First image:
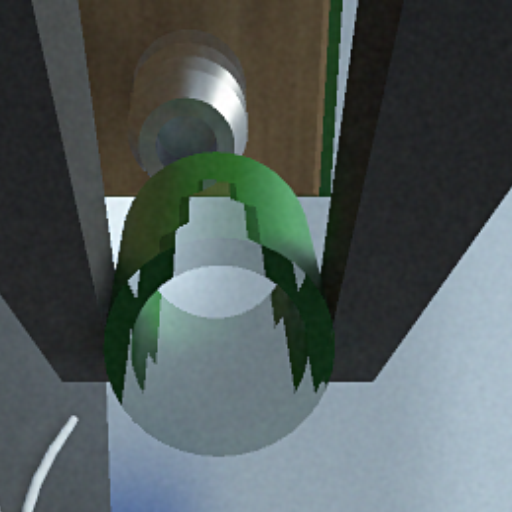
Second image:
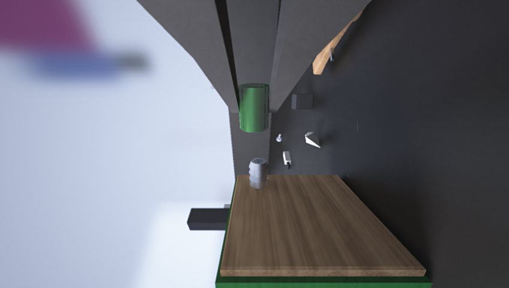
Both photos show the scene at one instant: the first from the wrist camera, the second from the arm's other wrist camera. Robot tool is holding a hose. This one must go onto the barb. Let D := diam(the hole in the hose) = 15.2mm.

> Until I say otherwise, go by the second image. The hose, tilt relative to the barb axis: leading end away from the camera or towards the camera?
away
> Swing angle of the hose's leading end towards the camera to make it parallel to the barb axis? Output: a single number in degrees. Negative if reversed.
8.7
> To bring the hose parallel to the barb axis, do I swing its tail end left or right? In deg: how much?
right, 0.6°
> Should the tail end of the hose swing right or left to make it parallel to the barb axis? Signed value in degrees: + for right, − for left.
0.6
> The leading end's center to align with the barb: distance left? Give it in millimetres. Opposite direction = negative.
-3.5
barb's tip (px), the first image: (186,146)
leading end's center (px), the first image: (215,248)
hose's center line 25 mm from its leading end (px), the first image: (218,337)
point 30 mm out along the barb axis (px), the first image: (181,263)
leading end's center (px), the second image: (254,127)
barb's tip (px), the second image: (258,160)
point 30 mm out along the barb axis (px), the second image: (259,121)
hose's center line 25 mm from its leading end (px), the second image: (253,91)
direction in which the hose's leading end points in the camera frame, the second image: [0.01, 0.90, 0.44]
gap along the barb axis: 25.5 mm
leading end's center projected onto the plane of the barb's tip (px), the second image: (254,160)
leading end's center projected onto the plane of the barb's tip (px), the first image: (216,151)
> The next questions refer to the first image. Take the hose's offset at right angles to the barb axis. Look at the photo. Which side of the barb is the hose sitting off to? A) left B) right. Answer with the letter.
B
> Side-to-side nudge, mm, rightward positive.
-3.5 mm
